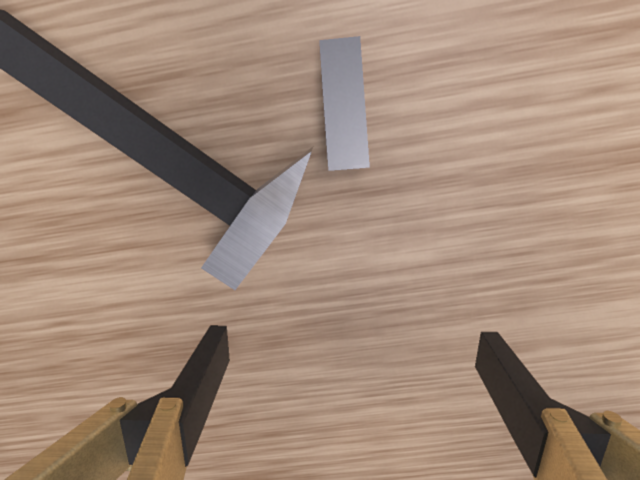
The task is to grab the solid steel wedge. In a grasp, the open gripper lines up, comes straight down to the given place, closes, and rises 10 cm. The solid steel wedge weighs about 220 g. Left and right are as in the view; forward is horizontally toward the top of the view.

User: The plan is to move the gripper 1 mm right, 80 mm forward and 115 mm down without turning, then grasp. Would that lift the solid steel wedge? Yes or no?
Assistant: Yes

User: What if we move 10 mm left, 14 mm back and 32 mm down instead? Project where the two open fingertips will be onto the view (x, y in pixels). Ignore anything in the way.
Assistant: [226, 329] and [431, 334]

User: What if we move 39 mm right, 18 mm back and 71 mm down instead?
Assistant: [324, 300] and [497, 304]

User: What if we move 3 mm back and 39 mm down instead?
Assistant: [247, 304] and [450, 309]

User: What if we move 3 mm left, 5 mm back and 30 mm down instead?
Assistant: [238, 316] and [448, 321]

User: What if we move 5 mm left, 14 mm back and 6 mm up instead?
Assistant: [215, 379] and [465, 386]

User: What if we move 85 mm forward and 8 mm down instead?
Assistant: [215, 131] and [502, 134]

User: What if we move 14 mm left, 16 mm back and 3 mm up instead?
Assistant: [196, 378] and [439, 385]
